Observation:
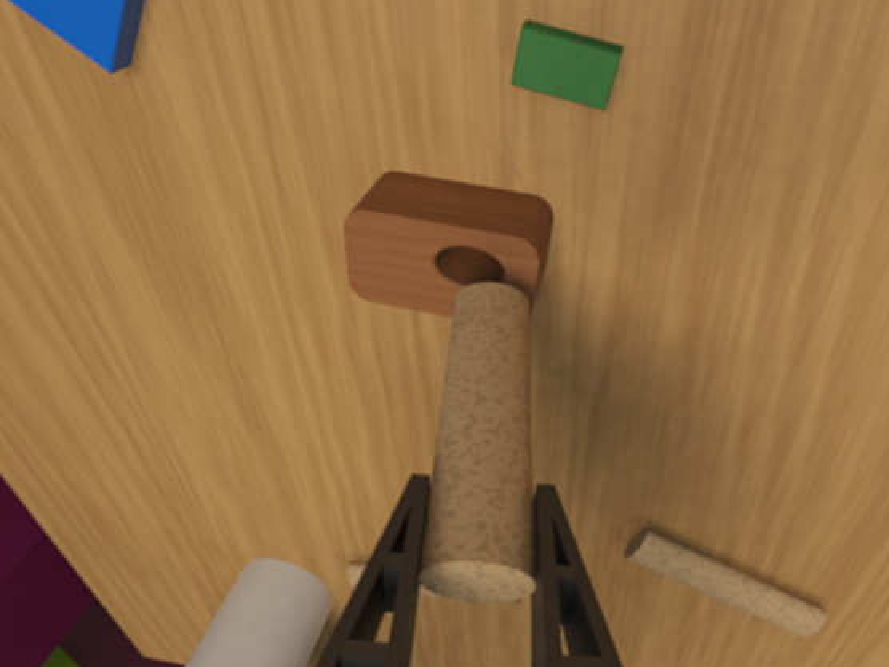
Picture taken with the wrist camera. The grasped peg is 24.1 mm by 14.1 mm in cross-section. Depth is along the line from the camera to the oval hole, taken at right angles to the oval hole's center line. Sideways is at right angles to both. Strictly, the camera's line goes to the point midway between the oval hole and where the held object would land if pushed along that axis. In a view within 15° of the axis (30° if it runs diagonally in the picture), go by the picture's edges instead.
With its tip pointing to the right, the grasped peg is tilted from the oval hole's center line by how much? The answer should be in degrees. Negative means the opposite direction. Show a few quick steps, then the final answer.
Tip at (492, 302)
50 mm back along its center line: (486, 399)
If it were straight, that would be at (453, 398)
The difference has a component of 30.8 px to the right
At about 3.69 px/mm, that's 30.8 / 3.69 = 8.3 mm
Its tail end leans asin(8.3 / 50) = 10° that way, so its tip points to the left
So: -10
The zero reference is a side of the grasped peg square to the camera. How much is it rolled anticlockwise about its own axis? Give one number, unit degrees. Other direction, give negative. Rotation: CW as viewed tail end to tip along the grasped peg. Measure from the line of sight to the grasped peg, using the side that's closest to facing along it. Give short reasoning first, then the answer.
Across its tip, its midline runs from (455, 299) to (528, 305)
Square to the camera, that would run from (455, 300) to (528, 304)
So it's rolled about 2° clockwise
So: -2
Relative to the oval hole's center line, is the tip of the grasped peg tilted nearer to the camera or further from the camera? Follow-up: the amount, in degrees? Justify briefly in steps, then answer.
Tip at (492, 302)
50 mm back along its center line: (486, 399)
If it were straight, that would be at (453, 398)
The difference has a component of 11.3 px nearer to the camera
At about 2.78 px/mm, that's 11.3 / 2.78 = 4.1 mm
Its tail end leans asin(4.1 / 50) = 5° that way, so its tip points further from the camera
So: Further, 5 degrees
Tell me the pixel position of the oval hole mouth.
(468, 268)
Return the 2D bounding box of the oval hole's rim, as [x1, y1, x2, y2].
[434, 247, 503, 288]
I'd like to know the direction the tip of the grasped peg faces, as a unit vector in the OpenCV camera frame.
[0.03, -0.70, 0.71]
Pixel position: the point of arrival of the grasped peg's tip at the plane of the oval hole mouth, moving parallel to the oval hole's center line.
(502, 275)
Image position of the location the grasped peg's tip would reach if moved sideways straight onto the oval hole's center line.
(455, 295)
